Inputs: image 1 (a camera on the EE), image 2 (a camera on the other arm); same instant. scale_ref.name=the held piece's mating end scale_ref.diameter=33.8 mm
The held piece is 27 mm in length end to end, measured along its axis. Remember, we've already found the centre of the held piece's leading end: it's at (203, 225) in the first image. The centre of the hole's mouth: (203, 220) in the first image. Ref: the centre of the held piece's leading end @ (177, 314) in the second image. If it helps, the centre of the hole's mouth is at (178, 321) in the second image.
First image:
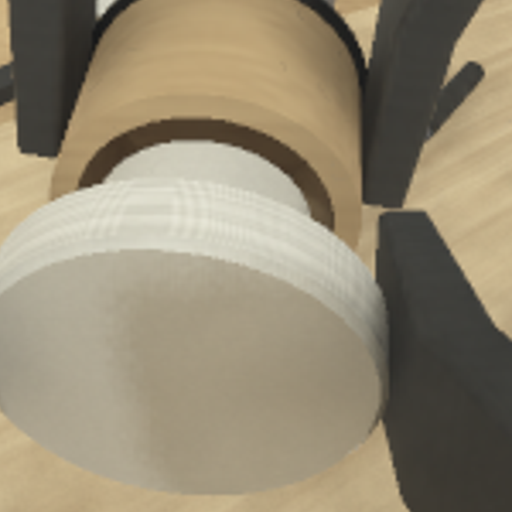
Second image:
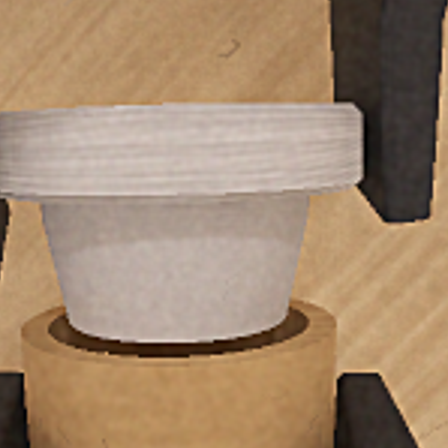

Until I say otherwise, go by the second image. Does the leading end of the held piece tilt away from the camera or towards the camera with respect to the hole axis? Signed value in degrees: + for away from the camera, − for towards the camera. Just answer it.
0
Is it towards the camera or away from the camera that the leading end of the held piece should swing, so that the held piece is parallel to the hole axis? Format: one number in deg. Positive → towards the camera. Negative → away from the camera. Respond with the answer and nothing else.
0
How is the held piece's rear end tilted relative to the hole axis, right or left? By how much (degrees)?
0°
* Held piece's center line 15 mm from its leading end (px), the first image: (188, 312)
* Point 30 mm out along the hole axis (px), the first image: (172, 408)
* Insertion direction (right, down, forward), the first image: [0.13, -0.61, 0.78]
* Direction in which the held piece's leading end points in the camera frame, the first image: [0.13, -0.61, 0.78]
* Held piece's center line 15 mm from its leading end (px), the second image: (174, 199)
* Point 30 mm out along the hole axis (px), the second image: (172, 89)
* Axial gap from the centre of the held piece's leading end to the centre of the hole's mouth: 0.9 mm
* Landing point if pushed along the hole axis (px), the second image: (177, 321)
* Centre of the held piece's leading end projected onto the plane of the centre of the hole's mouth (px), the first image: (203, 220)
